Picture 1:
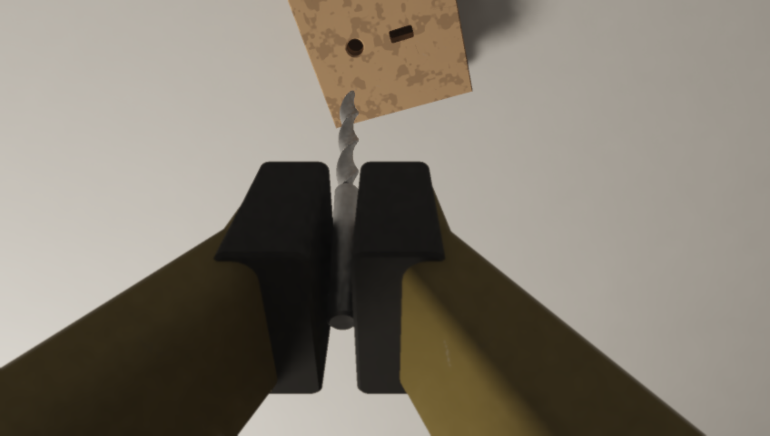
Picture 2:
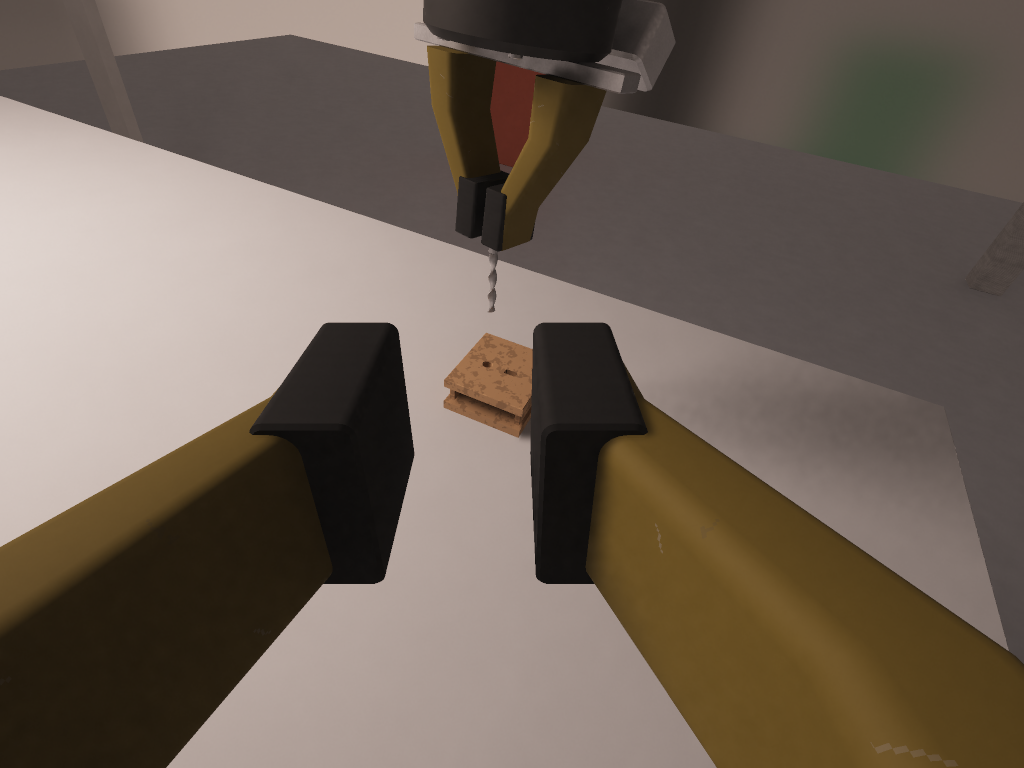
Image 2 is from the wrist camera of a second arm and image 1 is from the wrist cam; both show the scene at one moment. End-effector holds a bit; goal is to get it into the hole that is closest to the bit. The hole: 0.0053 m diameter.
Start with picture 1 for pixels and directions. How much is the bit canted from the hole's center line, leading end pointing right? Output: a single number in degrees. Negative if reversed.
-2.3
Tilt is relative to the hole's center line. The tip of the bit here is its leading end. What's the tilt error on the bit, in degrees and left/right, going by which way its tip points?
2.3° left
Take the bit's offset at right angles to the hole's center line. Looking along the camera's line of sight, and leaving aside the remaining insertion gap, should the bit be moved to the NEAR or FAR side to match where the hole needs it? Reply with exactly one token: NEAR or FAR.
NEAR
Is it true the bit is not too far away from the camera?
No
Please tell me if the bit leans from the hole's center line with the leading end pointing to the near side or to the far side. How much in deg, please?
5.6° to the near side
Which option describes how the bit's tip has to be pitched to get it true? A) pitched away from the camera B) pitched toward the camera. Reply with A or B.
A
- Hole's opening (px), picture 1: x=355, y=47
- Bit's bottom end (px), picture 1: x=349, y=98
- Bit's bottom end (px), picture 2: x=491, y=311
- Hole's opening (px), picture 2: x=487, y=364
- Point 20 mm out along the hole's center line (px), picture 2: x=490, y=336
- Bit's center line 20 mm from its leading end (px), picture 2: x=492, y=279
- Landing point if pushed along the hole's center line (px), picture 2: x=486, y=365
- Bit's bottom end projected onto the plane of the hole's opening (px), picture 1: x=355, y=51
